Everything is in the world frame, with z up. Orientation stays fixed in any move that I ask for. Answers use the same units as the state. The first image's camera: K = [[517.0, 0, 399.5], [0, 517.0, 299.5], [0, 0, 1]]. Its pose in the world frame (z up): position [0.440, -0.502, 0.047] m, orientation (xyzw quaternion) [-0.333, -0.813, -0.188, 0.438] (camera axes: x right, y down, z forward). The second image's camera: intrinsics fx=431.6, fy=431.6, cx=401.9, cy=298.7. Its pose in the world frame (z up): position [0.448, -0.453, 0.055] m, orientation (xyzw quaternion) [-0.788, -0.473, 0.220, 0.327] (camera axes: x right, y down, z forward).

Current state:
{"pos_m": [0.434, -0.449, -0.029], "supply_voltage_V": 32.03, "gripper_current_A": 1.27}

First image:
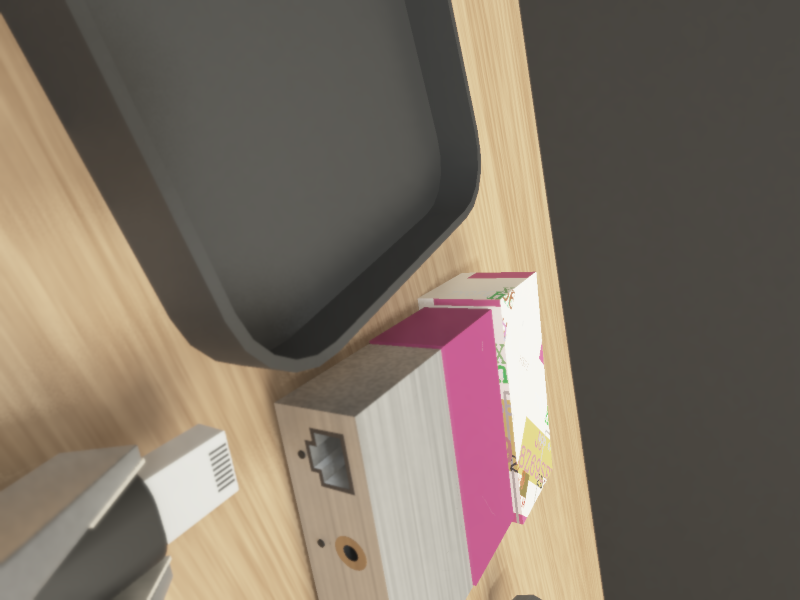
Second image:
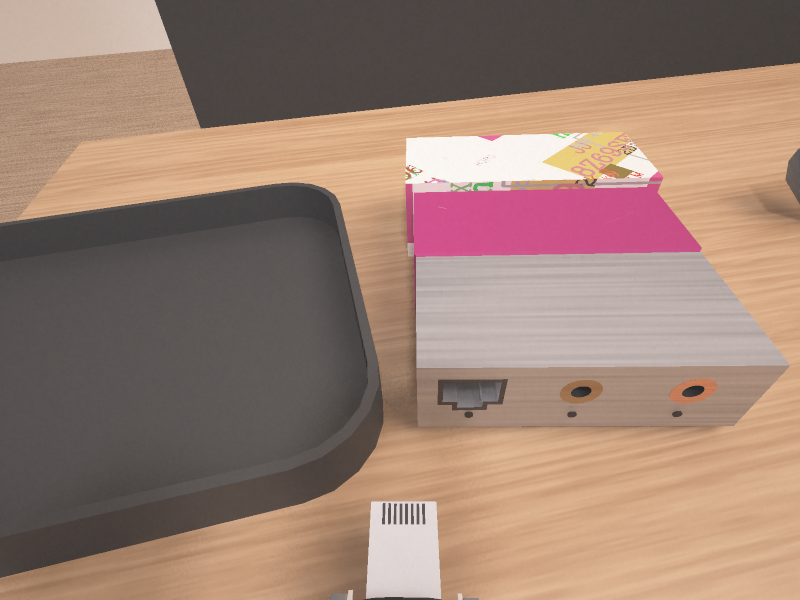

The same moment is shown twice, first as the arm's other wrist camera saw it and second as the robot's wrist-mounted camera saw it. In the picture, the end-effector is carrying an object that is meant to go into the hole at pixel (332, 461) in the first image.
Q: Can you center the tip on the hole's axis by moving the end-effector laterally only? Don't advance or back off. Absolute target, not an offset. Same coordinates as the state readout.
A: [0.441, -0.436, -0.026]
